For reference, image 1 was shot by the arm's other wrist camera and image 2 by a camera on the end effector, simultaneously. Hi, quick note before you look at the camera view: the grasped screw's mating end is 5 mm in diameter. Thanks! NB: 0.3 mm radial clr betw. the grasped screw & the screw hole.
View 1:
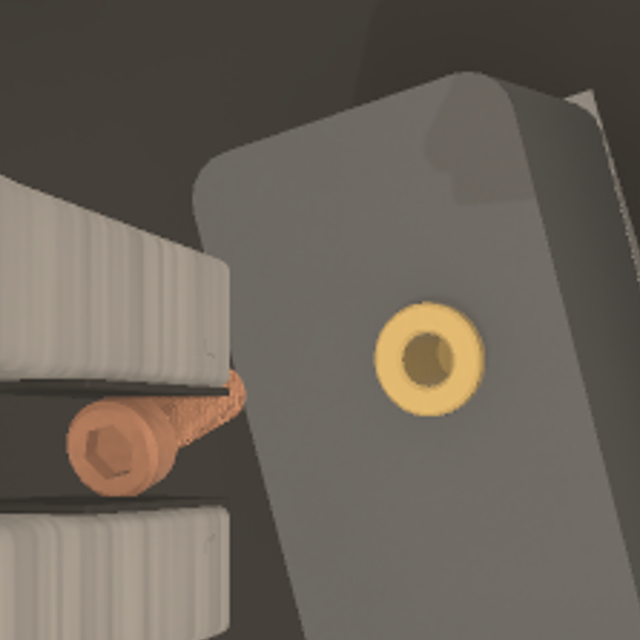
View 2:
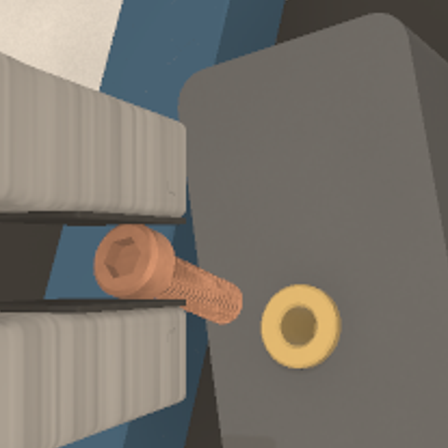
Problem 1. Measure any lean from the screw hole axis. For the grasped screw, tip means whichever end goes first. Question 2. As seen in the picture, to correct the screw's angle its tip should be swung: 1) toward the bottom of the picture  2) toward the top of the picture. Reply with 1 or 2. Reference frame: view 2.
2
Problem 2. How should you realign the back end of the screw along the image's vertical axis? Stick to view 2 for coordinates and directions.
Tilt it down
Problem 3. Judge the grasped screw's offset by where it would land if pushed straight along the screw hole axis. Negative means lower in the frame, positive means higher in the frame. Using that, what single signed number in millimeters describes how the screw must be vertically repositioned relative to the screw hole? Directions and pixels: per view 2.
-1.1 mm
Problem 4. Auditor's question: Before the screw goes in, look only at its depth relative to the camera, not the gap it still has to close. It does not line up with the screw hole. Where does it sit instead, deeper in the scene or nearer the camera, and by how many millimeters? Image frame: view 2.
Nearer the camera, 6.8 mm
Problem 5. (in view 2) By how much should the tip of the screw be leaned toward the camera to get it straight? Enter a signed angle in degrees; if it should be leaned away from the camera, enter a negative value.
-3°
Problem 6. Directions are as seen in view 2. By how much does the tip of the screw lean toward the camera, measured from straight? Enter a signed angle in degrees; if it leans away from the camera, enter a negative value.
3°
